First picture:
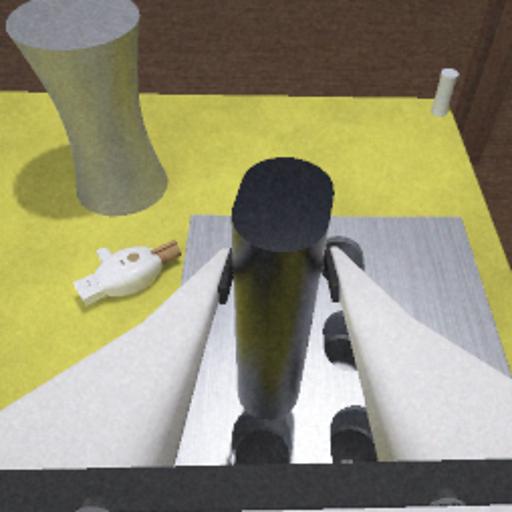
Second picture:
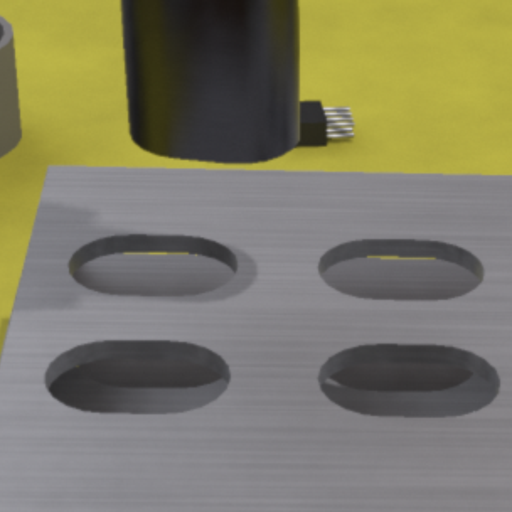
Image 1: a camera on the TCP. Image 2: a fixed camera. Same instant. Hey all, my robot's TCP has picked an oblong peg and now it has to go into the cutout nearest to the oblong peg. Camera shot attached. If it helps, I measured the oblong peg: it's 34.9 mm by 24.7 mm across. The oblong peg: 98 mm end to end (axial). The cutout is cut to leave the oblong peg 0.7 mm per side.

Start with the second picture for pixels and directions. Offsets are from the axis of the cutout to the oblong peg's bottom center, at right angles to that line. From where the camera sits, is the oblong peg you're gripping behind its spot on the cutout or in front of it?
In front
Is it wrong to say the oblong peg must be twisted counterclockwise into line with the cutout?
No
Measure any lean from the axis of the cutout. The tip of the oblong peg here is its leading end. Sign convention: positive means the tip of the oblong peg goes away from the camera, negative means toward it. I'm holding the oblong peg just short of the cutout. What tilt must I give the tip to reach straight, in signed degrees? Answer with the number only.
-2
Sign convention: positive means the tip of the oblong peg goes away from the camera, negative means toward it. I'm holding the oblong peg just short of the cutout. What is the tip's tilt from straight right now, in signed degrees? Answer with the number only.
2
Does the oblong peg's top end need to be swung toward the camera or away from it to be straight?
The top end needs to be swung away from the camera.
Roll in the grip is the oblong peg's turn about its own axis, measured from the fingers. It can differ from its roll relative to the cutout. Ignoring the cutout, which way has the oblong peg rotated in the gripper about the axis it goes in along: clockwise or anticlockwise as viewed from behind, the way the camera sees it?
clockwise
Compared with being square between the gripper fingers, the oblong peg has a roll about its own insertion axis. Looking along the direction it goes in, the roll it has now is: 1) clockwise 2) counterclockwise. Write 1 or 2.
1
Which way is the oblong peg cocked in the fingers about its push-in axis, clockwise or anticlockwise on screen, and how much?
clockwise, 10°
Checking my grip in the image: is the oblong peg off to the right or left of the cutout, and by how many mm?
Right, 13.6 mm
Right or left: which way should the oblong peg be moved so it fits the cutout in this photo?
left
